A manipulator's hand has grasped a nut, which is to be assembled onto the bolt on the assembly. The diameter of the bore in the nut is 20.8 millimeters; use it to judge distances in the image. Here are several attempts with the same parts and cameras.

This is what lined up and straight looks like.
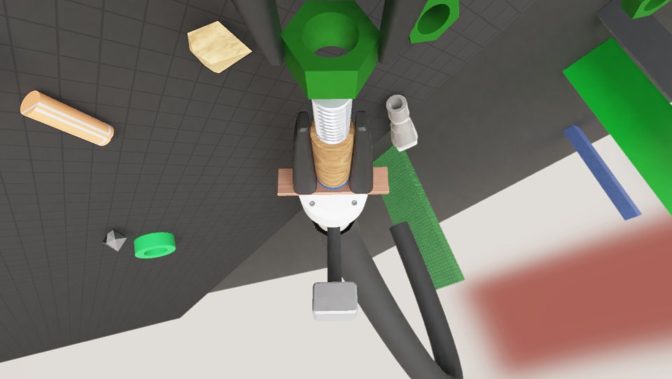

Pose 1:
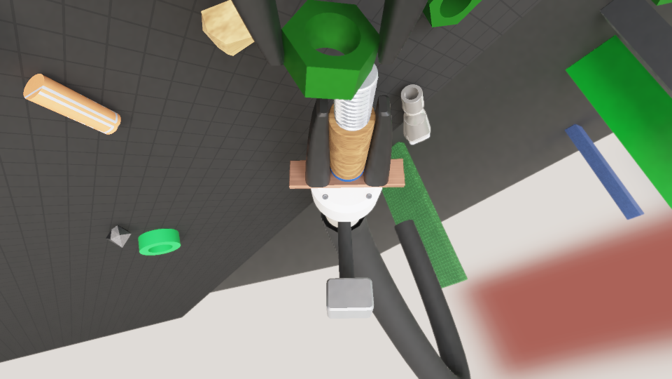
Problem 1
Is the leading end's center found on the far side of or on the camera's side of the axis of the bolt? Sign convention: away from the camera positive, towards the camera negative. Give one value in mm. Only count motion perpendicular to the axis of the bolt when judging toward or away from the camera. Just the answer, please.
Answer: -3.4

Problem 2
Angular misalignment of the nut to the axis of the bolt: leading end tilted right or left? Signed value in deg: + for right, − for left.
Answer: -7

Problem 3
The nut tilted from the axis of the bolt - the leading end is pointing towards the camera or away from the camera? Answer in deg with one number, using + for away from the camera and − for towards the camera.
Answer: -3

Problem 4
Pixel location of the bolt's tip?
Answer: (356, 72)

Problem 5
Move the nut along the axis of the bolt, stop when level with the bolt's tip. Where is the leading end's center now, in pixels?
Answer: (328, 77)

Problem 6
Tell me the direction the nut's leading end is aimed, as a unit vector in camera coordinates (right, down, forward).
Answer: [-0.13, 0.36, 0.92]

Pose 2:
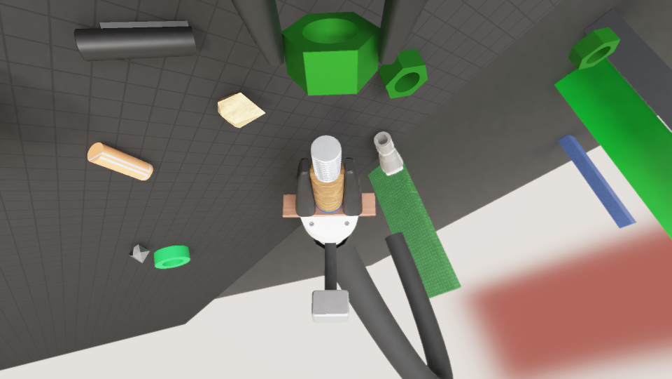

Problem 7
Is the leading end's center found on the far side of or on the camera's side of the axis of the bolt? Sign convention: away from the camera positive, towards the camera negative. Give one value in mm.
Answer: -2.6

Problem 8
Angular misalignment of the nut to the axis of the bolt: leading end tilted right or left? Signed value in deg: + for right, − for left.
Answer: +1

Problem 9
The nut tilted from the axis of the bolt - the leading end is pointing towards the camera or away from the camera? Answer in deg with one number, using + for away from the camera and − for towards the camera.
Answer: -21

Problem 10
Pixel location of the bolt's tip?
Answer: (325, 148)

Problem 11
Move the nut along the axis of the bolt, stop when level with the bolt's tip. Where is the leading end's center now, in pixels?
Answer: (333, 151)

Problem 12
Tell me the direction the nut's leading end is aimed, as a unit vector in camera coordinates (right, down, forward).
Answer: [0.04, 0.64, 0.76]

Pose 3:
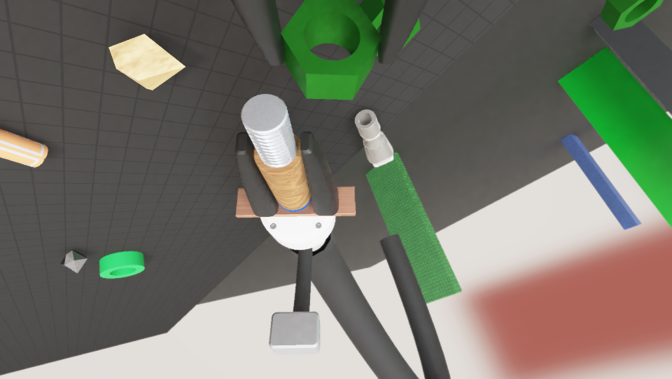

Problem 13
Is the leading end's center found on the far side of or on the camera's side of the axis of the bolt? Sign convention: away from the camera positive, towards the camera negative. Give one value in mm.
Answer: +12.9

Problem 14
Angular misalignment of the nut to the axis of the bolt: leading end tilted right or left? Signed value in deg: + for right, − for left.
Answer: -3

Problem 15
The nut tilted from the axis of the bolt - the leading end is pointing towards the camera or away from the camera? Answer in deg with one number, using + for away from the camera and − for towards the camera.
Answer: +6

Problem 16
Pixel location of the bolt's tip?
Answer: (263, 112)

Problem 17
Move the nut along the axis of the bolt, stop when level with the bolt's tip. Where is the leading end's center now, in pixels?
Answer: (329, 76)

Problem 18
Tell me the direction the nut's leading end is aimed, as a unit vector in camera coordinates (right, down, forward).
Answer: [-0.08, 0.24, 0.97]

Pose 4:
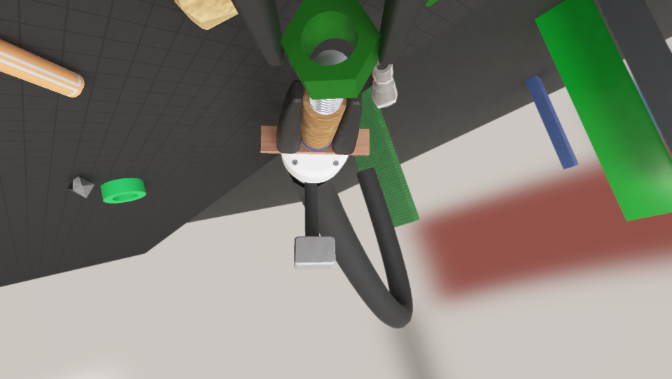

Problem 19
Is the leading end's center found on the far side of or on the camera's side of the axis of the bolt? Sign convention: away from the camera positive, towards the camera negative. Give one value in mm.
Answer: -5.5

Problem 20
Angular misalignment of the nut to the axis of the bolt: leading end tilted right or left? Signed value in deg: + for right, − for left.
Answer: +12

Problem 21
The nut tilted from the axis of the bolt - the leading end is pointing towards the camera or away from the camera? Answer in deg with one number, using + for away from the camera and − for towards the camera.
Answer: +3

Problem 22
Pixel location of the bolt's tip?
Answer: (331, 68)

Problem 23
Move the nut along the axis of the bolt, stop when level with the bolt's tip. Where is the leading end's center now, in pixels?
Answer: (330, 79)

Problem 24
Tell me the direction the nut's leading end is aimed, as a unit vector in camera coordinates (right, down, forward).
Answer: [0.10, 0.11, 0.99]
